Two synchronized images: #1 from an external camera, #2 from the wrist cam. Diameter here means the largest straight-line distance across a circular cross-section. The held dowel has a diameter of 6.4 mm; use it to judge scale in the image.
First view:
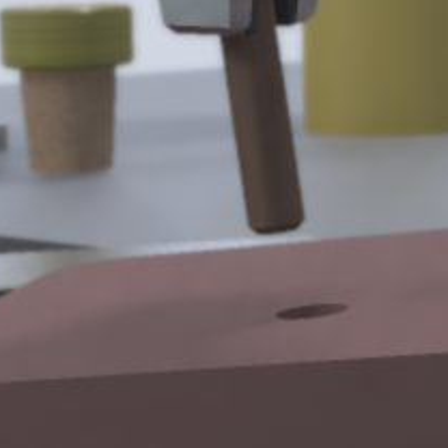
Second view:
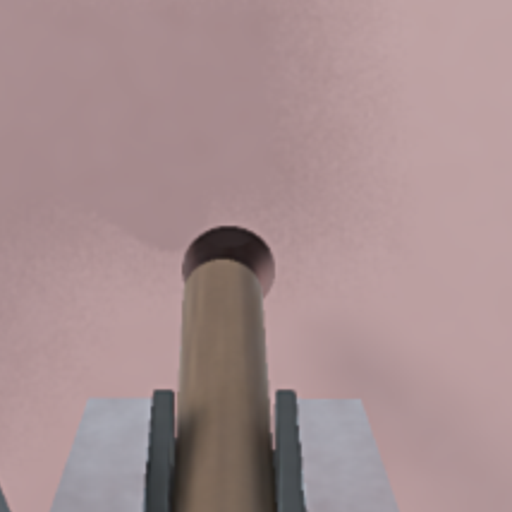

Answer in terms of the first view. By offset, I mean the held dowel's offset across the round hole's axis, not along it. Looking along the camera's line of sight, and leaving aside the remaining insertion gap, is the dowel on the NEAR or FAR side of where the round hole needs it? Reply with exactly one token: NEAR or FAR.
FAR

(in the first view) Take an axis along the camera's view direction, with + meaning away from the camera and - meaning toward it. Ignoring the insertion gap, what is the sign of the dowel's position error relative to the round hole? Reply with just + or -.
+

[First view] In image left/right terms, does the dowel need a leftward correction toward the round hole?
No

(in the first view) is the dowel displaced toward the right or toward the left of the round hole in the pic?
toward the left

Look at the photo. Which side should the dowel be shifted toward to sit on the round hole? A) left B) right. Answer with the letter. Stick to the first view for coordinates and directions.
B
